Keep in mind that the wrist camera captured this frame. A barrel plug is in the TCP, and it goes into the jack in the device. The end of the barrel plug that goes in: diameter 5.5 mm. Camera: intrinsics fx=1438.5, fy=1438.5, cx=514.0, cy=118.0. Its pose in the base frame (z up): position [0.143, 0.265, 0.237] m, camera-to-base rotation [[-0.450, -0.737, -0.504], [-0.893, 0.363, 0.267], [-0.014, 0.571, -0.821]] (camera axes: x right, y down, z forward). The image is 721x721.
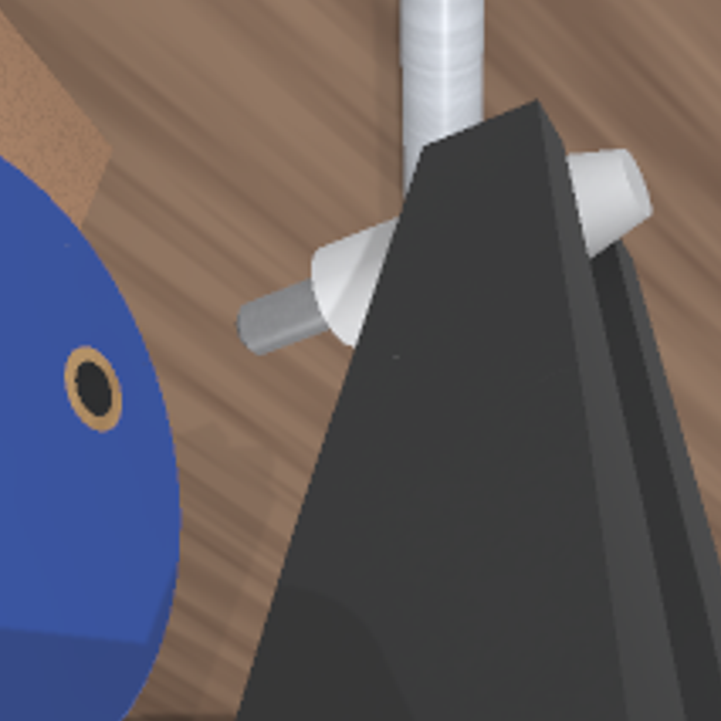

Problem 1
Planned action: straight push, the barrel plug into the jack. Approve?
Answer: Yes. It's lined up and straight, so push it straight in.
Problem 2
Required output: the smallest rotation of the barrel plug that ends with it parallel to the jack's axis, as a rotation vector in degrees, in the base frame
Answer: [0, 0, 0]
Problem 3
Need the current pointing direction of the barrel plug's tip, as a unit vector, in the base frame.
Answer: [0.00, 1.00, 0.00]
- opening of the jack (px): (93, 388)
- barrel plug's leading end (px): (246, 331)
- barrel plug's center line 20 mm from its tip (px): (418, 266)
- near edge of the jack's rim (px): (77, 394)
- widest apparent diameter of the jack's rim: 58 px
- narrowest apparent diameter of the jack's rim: 34 px
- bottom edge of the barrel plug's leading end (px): (253, 349)
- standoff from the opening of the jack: 0.0192 m
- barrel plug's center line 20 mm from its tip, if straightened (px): (418, 266)
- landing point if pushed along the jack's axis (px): (94, 390)
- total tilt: 0°
